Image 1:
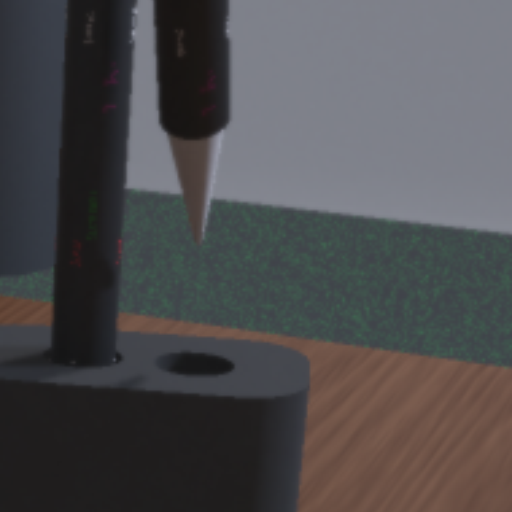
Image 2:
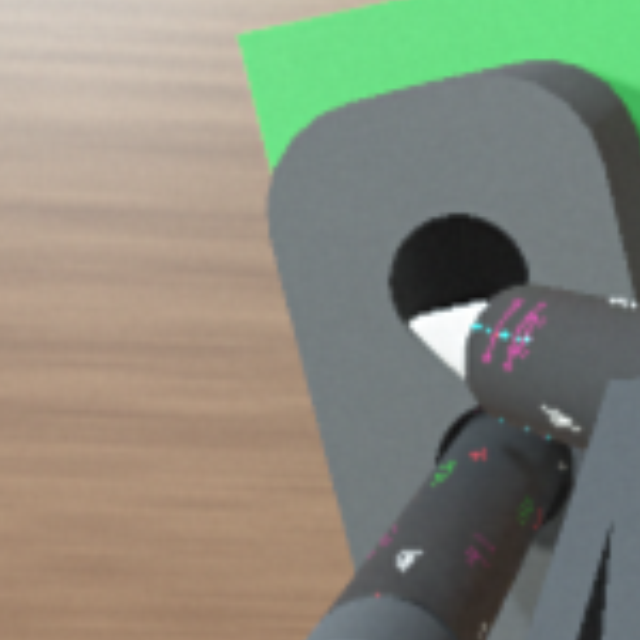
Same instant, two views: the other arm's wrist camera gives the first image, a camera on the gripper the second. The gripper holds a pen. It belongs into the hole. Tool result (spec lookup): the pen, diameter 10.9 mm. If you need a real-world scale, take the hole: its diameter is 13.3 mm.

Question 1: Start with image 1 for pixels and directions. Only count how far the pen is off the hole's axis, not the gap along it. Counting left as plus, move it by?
-0.7 mm
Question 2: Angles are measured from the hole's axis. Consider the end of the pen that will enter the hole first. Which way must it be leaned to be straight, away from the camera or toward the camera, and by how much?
Toward the camera, 29°
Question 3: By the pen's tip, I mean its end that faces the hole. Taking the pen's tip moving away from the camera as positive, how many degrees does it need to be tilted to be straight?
-29°
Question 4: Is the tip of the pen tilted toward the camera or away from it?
away
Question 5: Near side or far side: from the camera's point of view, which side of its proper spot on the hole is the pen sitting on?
Far side
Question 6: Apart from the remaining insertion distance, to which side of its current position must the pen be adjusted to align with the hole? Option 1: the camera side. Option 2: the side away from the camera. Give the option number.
1
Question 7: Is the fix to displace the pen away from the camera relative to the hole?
No
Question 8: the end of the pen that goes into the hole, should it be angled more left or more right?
left
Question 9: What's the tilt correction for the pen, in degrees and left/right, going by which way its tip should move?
5° left
